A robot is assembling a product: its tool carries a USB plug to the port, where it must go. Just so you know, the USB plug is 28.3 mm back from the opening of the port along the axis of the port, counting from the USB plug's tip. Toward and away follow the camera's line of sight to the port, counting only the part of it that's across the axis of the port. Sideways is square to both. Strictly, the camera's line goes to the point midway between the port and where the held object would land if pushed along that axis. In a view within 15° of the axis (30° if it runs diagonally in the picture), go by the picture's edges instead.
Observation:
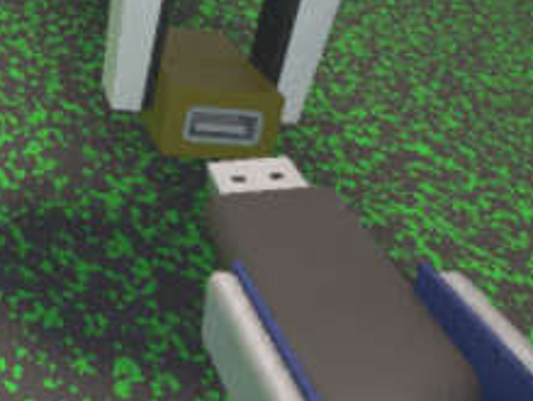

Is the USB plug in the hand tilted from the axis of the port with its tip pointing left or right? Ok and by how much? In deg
3° right
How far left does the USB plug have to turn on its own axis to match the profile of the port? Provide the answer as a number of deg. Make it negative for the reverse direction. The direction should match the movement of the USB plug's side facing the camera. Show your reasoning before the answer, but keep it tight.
Across its tip, its midline runs from (207, 176) to (289, 169)
Matched to the port, that would run from (207, 167) to (288, 178)
So it's rolled about 14° left
Answer: -14
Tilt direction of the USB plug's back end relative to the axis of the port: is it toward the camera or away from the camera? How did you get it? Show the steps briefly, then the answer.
If it were straight, the USB plug would be seen about 37° from end-on
It's seen about 31° from end-on
Its back end leans 37 - 31 = 6° toward the camera, so its tip points away from the camera
Answer: toward
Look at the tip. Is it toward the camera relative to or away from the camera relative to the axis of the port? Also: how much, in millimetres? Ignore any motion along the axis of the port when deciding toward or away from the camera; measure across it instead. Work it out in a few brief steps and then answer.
Tip at (247, 172), port at (223, 126)
Gap along the axis ≈ 28.3 mm
Pushed straight in, it lands at (189, 91)
Its miss has a component of 47.7 px toward the camera
Scale that way ≈ 4.72 px/mm
Offset = 47.7 / 4.72 = 10.1 mm
Answer: 10.1 mm toward
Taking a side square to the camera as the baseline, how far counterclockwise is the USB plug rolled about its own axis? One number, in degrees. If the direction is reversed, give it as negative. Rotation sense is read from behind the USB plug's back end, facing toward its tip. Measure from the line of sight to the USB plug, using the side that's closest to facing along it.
-22
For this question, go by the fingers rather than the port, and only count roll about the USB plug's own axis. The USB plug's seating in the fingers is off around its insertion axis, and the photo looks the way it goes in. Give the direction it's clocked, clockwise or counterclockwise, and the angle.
counterclockwise, 9°
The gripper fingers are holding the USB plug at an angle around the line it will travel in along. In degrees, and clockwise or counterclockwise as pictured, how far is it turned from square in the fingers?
9 degrees, counterclockwise
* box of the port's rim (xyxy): [188, 111, 258, 140]
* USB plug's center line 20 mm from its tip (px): (291, 249)
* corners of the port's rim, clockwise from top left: (192, 111), (258, 116), (253, 140), (188, 135)
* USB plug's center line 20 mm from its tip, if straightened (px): (309, 258)
